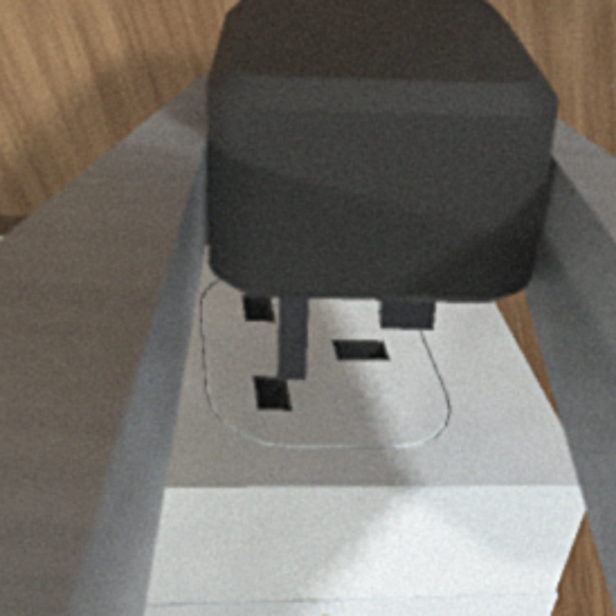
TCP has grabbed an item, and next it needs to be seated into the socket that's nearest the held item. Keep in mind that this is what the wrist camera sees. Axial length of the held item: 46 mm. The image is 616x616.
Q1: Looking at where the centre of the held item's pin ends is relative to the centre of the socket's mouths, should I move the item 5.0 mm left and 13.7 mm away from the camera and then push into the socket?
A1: No. Swing the item's tail end 7° right, pivoting on its leading end. Turn it 9° counterclockwise, as seen from its tail end. Then make that move, and slide it straight in.
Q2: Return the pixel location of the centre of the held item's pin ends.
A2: x=355, y=322
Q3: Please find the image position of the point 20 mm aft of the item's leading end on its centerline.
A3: x=363, y=206
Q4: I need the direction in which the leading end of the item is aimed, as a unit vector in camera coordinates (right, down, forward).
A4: [-0.03, 0.92, 0.39]
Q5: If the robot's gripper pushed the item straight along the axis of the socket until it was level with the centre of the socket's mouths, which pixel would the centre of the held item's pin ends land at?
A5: x=337, y=409
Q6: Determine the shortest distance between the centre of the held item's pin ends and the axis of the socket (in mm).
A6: 14.6
